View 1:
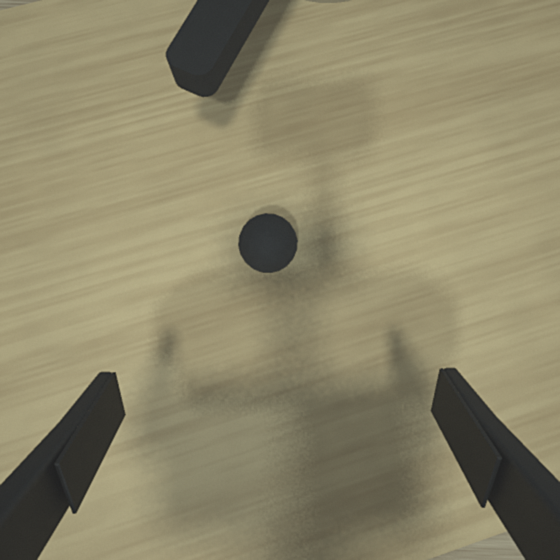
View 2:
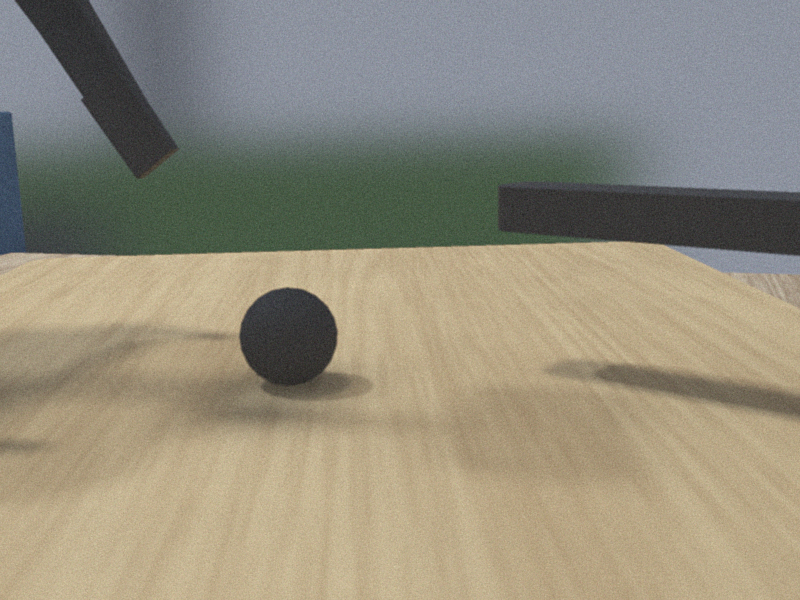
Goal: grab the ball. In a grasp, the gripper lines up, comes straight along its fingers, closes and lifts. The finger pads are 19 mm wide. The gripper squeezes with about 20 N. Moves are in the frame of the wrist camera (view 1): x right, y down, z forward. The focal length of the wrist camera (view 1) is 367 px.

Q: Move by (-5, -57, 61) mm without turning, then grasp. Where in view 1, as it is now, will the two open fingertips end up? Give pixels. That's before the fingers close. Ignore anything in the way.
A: (163, 245) and (375, 243)

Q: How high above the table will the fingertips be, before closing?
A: 16 mm

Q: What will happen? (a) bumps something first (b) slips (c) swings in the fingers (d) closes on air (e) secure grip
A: e

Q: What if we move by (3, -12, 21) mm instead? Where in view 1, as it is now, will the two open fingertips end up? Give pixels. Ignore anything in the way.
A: (150, 346) and (418, 343)

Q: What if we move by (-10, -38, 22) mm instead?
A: (119, 282) and (386, 279)

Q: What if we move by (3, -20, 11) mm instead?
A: (142, 331) and (431, 328)

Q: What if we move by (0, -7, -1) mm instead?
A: (120, 374) and (435, 370)

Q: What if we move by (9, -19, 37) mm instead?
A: (176, 324) and (418, 322)

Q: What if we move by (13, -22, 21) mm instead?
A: (177, 323) and (445, 320)

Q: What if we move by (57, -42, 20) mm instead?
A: (287, 272) and (556, 269)

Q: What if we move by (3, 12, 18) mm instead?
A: (149, 409) and (423, 406)
